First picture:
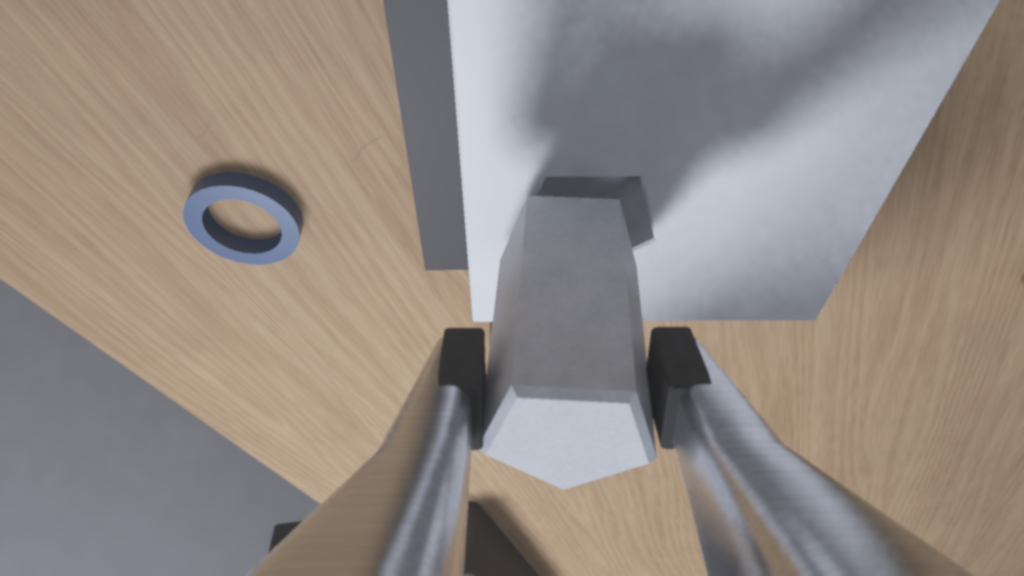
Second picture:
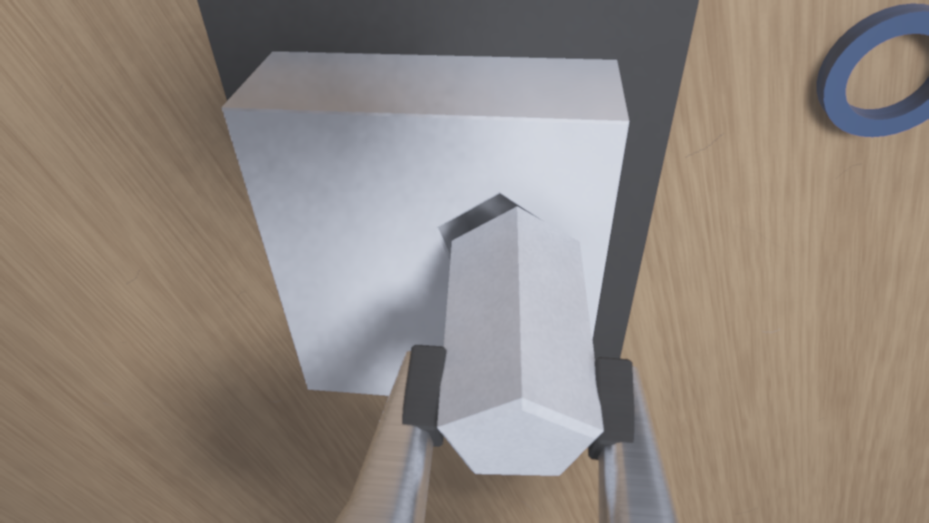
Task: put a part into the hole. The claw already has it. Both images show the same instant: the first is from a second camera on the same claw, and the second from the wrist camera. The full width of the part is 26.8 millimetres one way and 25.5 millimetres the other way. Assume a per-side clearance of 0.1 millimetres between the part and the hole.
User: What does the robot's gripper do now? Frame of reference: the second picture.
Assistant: Swing the part's back end 4 degrees to the left and 6 degrees nearer to the camera, pivoting on its tip. Move the part 4 mm to the left and 2 mm further from the camera. Then slide it straight in.
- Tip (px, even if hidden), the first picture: [569, 242]
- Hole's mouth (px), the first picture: [588, 223]
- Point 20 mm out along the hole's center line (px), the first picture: [597, 304]
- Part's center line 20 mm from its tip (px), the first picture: [569, 317]
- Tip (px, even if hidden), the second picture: [515, 251]
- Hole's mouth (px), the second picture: [498, 247]
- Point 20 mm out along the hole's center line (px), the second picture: [491, 311]
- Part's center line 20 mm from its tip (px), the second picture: [516, 325]
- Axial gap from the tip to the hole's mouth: 3 mm
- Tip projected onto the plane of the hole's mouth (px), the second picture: [515, 242]
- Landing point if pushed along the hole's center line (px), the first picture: [568, 230]
